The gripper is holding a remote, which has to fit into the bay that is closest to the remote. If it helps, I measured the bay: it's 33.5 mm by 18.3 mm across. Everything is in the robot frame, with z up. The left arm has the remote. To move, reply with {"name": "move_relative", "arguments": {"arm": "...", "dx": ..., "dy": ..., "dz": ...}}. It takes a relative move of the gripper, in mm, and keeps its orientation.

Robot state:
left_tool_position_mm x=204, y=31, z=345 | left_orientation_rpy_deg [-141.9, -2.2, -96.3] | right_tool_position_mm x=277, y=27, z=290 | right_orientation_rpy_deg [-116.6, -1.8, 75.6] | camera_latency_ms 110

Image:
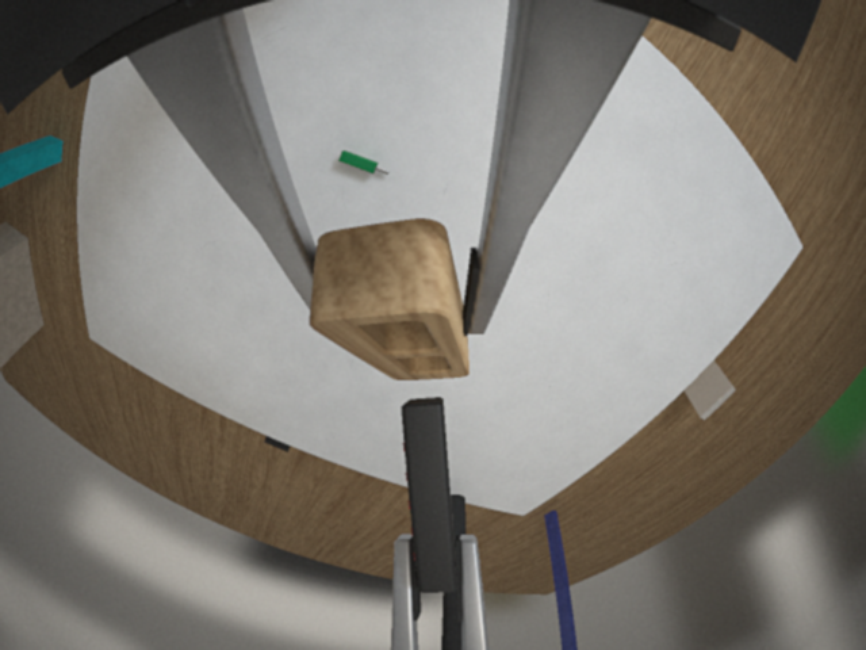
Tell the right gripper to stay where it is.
{"name": "move_relative", "arguments": {"arm": "right", "dx": 0, "dy": 0, "dz": 0}}
